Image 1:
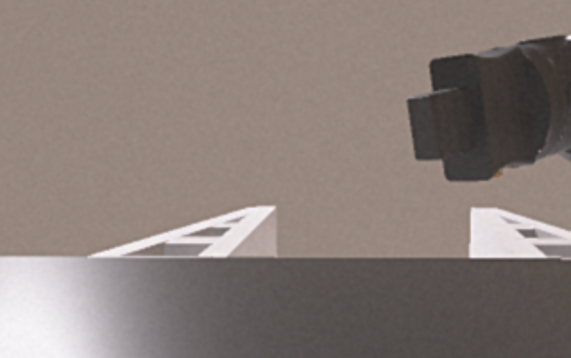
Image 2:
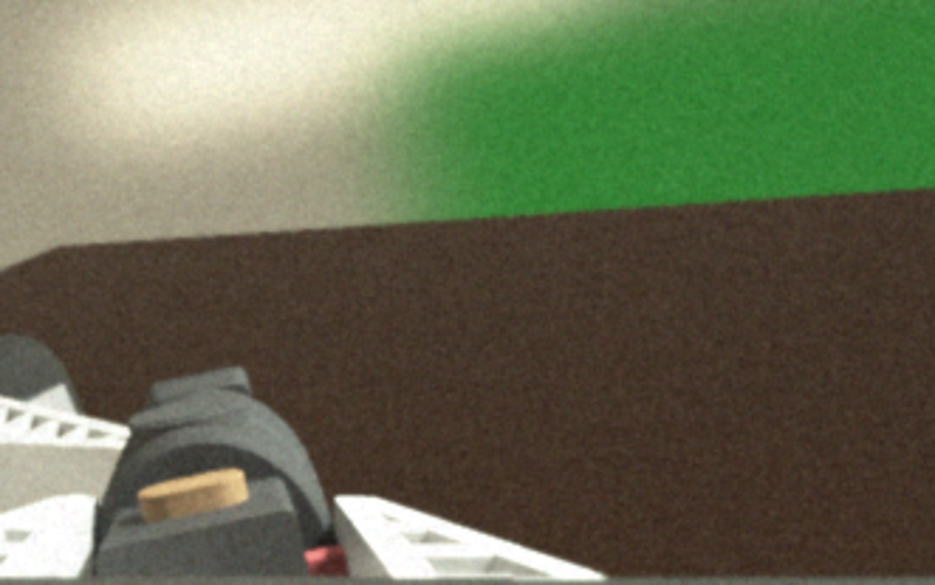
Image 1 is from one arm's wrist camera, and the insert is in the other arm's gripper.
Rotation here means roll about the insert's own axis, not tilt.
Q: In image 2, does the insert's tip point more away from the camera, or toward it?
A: Away

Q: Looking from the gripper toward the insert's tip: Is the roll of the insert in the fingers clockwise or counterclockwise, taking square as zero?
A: Counterclockwise

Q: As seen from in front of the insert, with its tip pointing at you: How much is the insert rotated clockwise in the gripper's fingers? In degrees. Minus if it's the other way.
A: 13

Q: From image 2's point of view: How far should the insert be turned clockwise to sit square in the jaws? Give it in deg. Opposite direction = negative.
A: 13
